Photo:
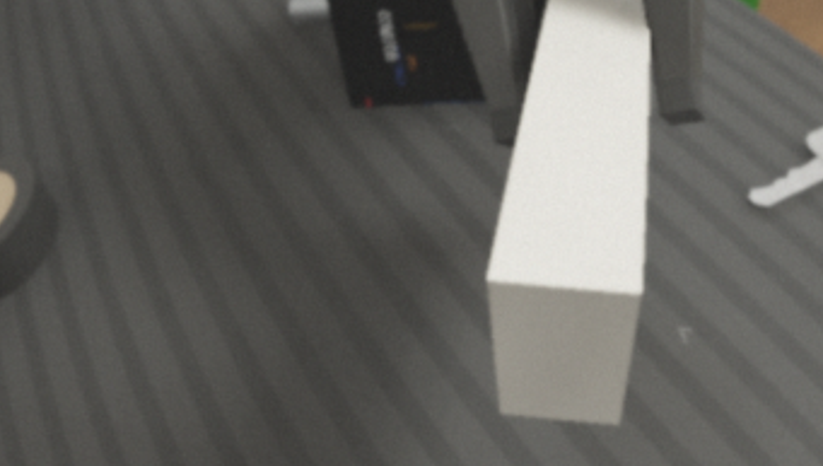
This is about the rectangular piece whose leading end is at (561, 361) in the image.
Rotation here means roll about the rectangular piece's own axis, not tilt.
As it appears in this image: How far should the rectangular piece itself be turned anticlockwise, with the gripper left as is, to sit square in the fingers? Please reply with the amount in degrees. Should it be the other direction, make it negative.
18
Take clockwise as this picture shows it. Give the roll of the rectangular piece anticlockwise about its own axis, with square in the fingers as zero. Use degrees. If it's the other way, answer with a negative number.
-18
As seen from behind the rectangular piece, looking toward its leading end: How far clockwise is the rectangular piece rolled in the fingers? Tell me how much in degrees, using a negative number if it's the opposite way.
-18
